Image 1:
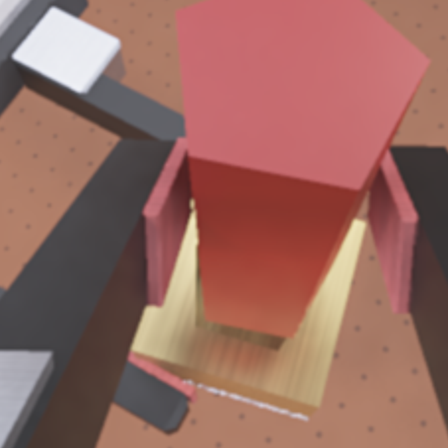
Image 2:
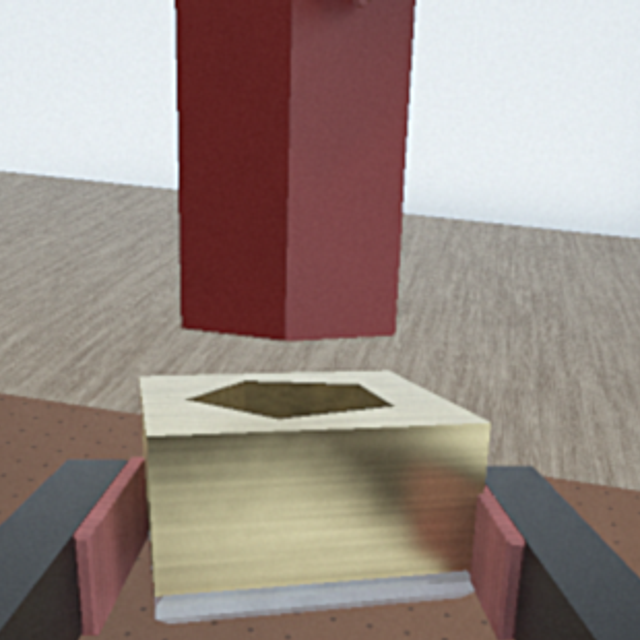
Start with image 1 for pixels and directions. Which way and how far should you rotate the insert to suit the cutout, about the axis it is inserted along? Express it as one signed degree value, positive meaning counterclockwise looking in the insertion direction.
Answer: -5°
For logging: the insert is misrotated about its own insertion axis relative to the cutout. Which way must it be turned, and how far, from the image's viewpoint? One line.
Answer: clockwise 5 degrees
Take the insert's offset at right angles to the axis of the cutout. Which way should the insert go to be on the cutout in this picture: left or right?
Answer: left
